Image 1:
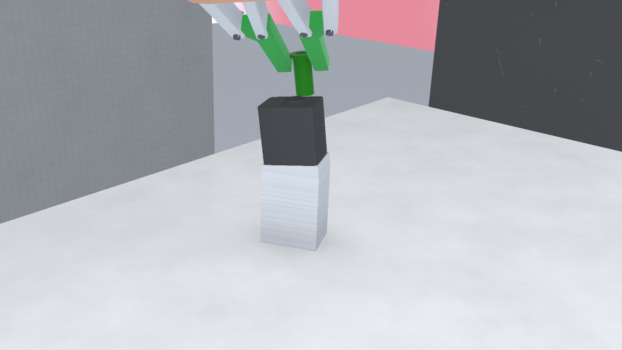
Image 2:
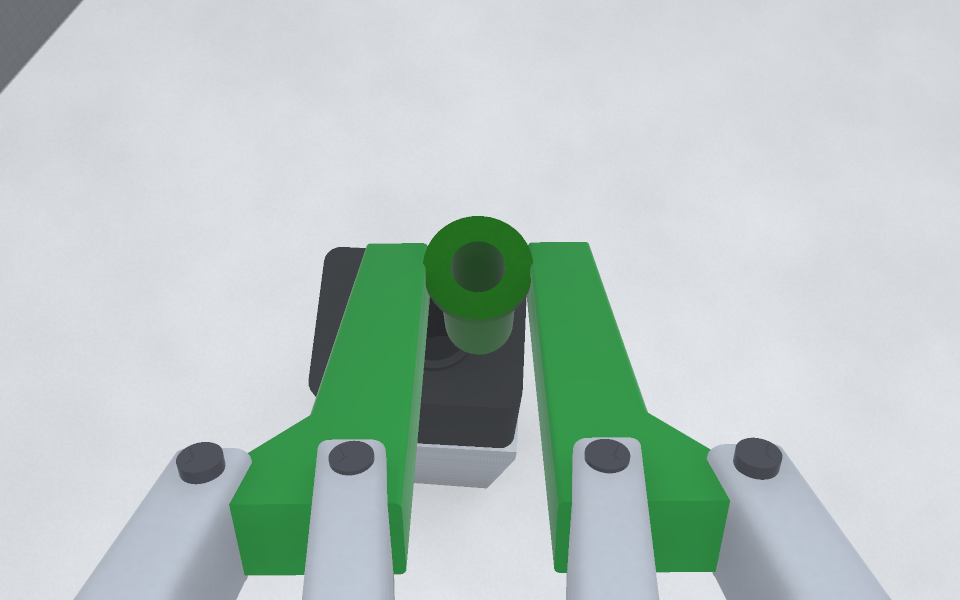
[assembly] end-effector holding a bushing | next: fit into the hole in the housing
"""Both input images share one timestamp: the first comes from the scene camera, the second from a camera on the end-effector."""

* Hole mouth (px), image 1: (293, 98)
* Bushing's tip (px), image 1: (305, 93)
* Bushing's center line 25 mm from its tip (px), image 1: (301, 56)
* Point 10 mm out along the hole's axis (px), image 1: (292, 83)
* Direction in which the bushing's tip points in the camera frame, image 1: [0.08, 0.93, 0.36]
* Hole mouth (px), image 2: (434, 325)
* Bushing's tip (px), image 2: (479, 321)
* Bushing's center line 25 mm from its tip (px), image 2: (478, 271)
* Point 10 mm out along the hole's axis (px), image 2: (430, 306)
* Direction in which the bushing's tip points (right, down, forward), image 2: [0.00, 0.32, 0.95]
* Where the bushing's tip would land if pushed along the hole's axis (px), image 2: (479, 327)
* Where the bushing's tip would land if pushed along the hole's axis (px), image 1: (305, 98)

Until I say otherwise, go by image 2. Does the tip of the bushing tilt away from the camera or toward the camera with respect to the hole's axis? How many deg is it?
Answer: Away, 1°

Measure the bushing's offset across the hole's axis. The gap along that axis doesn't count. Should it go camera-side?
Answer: No.

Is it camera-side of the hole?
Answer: Yes.

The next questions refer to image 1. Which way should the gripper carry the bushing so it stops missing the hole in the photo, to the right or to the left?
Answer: It should carry it to the left.
